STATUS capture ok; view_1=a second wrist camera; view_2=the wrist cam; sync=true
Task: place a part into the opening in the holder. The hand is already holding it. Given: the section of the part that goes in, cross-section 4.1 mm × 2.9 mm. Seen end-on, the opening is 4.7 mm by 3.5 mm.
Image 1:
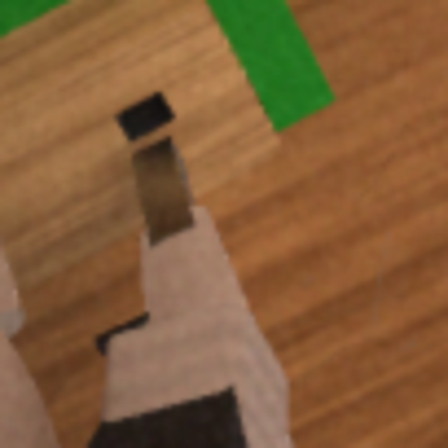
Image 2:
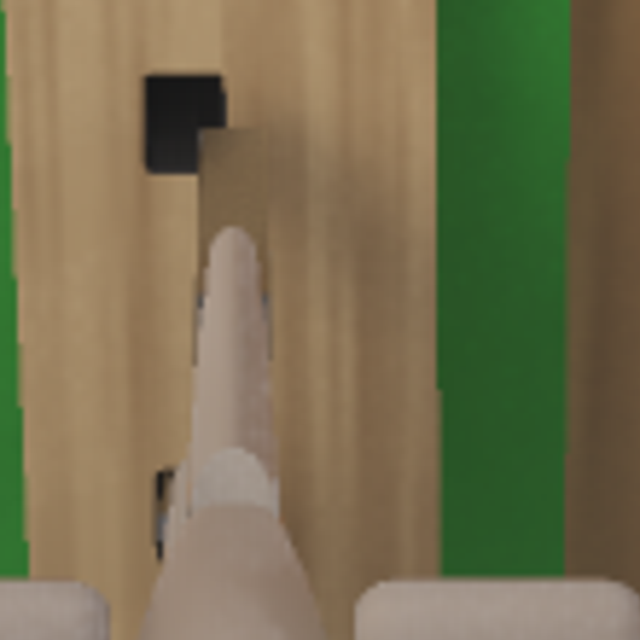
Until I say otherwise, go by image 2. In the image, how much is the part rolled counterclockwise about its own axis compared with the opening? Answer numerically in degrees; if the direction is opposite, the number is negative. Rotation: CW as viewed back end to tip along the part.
-1
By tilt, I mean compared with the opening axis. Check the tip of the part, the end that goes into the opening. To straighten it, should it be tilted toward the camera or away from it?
Away from it
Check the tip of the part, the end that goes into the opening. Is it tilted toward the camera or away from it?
Toward the camera
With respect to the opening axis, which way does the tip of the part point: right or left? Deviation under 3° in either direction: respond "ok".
ok
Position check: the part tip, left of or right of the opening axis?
Right
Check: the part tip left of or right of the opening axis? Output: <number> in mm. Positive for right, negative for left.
2
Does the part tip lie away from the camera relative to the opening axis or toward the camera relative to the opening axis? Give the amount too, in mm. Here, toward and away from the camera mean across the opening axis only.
Away, 1 mm
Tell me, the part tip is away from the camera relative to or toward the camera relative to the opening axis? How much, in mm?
Away, 1 mm
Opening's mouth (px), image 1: [145, 117]
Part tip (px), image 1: [156, 155]
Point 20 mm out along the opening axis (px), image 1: [195, 250]
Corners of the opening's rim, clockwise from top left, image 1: [114, 115], [160, 91], [175, 118], [130, 142]
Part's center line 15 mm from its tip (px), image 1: [183, 263]
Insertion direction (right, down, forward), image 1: [-0.26, -0.43, 0.86]
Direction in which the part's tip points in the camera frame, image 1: [-0.20, -0.46, 0.87]
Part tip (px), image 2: [233, 168]
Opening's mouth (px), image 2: [184, 123]
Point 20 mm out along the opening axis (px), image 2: [176, 356]
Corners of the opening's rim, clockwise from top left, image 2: [143, 74], [222, 73], [225, 171], [146, 172]
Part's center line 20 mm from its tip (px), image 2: [232, 446]
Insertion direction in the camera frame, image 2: [0.00, -0.29, 0.96]
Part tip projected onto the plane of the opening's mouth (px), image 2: [233, 134]
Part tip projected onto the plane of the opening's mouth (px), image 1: [149, 136]
